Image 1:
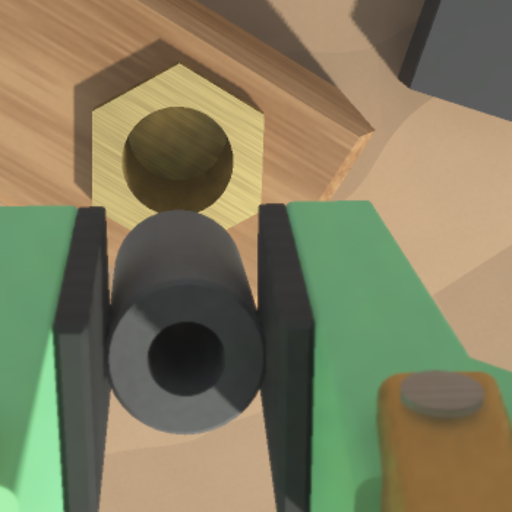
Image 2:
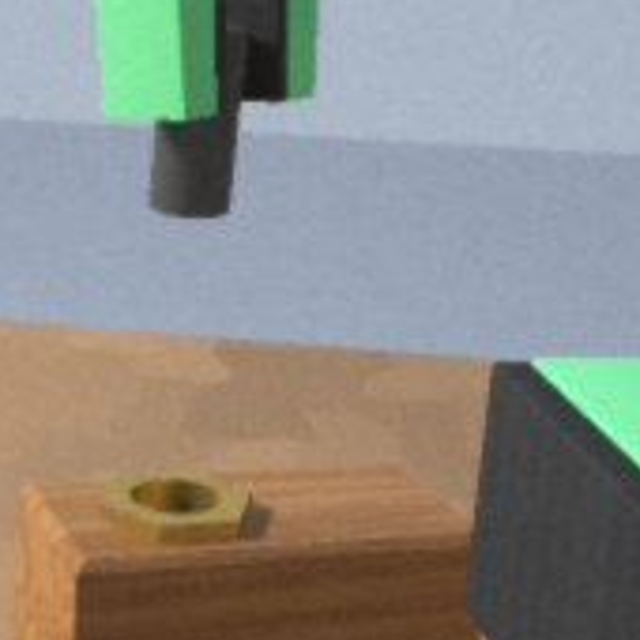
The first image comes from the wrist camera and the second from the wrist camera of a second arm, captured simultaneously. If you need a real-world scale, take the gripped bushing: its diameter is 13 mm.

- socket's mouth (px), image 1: (177, 162)
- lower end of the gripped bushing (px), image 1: (178, 272)
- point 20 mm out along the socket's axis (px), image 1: (177, 194)
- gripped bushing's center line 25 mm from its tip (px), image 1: (185, 346)
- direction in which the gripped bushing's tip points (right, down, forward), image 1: [-0.06, -0.23, 0.97]
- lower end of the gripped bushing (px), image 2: (188, 207)
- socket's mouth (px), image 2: (175, 496)
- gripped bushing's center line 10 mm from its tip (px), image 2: (194, 146)
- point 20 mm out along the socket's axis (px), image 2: (183, 384)
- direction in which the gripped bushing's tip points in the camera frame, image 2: [-0.03, 0.92, 0.40]
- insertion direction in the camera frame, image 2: [-0.02, 0.94, 0.35]
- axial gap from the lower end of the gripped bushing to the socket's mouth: 49.6 mm
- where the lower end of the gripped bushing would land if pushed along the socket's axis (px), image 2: (169, 494)
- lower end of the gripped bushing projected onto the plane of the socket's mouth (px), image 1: (178, 171)
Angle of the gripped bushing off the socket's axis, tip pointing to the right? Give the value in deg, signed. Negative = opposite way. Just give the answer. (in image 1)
-1
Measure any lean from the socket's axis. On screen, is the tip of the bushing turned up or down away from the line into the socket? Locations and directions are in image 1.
down
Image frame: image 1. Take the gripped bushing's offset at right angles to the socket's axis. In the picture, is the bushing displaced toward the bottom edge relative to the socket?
Yes
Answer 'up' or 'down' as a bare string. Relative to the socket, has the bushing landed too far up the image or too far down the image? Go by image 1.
down
